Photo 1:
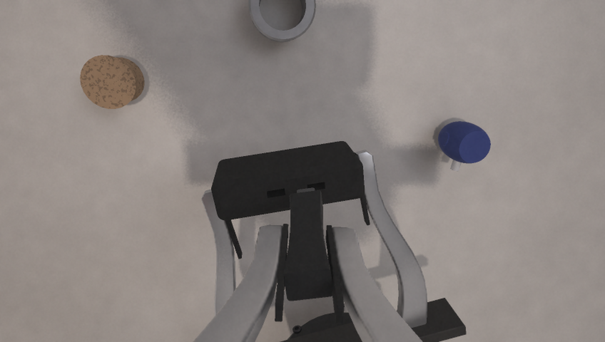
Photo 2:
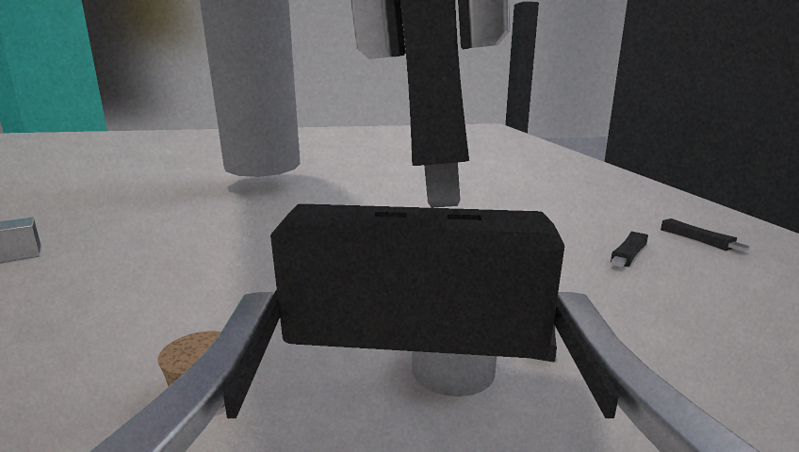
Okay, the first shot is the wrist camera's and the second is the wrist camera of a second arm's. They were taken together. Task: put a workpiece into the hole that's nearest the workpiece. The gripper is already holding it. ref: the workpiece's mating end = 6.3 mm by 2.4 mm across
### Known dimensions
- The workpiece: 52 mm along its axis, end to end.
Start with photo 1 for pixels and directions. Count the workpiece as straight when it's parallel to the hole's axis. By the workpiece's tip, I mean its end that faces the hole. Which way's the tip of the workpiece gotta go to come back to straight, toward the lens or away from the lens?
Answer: Toward

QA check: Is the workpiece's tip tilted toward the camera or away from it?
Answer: The tip is tilted 3° away from the camera.

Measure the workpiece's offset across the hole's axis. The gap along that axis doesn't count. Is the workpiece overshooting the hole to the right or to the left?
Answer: left

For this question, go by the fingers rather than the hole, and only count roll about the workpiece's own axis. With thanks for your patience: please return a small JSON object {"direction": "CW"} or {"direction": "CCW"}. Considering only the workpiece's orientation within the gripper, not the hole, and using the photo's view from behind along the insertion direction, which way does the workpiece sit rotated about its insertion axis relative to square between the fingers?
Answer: {"direction": "CCW"}

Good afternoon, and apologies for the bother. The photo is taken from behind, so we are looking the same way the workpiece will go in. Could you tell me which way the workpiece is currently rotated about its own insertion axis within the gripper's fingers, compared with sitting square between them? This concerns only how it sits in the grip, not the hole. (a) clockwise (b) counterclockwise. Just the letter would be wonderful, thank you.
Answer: b

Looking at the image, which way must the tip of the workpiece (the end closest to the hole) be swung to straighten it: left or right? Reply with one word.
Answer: left

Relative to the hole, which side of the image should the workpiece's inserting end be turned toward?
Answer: Left

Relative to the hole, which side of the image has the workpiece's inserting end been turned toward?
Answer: Right
